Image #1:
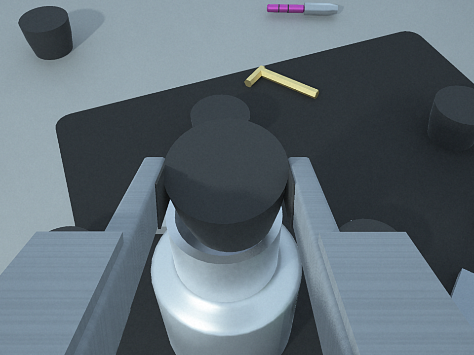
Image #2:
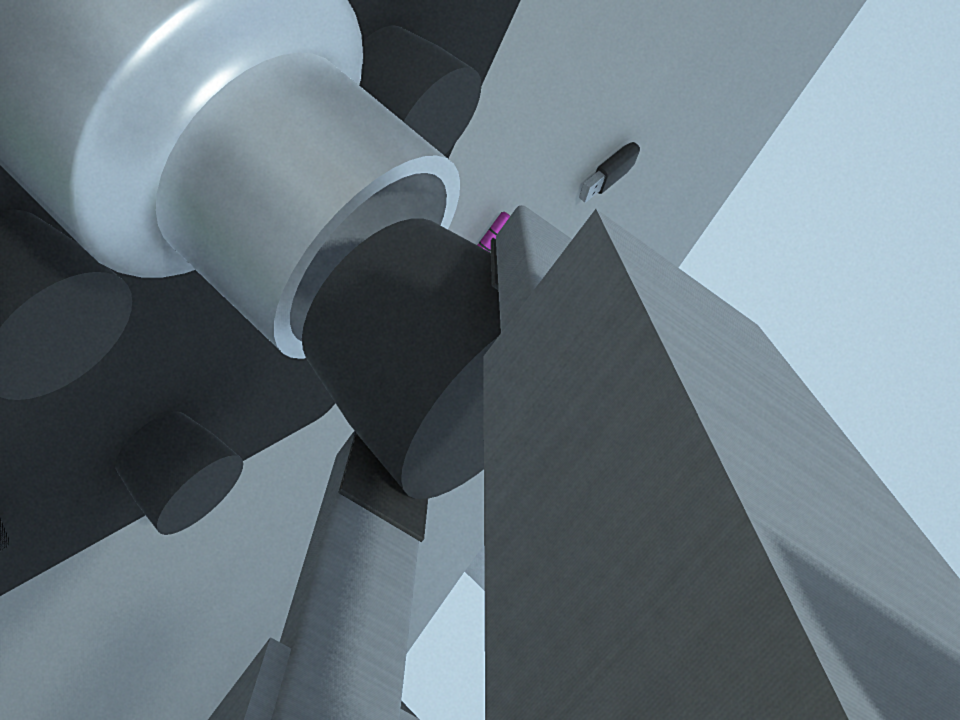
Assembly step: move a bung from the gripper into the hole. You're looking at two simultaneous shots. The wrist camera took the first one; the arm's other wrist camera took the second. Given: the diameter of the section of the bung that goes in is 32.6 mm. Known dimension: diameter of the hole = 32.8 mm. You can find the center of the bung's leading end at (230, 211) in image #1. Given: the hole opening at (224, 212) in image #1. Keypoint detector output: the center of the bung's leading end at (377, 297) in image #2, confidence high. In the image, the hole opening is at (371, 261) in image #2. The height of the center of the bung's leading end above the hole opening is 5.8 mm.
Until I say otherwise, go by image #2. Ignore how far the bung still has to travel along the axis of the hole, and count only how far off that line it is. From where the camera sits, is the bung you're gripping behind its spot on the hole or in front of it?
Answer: In front
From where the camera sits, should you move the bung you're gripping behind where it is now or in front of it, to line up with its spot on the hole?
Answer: Behind
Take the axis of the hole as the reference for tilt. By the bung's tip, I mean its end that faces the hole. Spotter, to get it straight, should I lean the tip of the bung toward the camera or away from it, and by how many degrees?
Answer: Toward the camera, 8°
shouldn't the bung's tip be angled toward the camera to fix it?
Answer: yes
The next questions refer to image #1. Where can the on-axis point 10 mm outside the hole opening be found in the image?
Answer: (223, 194)
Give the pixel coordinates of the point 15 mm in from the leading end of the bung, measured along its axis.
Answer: (227, 187)
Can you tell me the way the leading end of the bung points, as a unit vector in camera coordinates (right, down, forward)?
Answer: [0.05, 0.53, 0.84]
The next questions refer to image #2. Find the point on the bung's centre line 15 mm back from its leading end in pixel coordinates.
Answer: (445, 359)
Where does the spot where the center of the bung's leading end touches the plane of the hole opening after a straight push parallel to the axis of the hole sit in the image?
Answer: (351, 273)
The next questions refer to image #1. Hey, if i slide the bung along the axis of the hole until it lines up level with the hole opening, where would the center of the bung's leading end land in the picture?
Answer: (231, 221)
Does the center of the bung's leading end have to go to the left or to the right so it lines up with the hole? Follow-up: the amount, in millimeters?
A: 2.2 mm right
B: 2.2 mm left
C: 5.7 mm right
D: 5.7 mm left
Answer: B
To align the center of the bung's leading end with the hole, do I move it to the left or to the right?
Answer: Left
